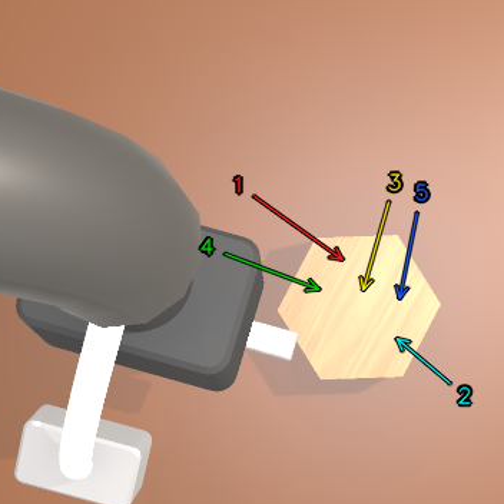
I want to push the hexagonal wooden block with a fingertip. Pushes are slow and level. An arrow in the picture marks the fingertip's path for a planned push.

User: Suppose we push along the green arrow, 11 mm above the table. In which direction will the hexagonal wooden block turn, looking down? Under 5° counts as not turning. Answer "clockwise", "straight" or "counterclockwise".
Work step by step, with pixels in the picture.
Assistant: The push goes from (225, 253) to (318, 289).
In the picture, it goes mostly right.
The center of mass is at (360, 306).
The push's line passes through the center of mass.
Pushing right, through the center of mass, slides it with almost no turn.
Answer: straight
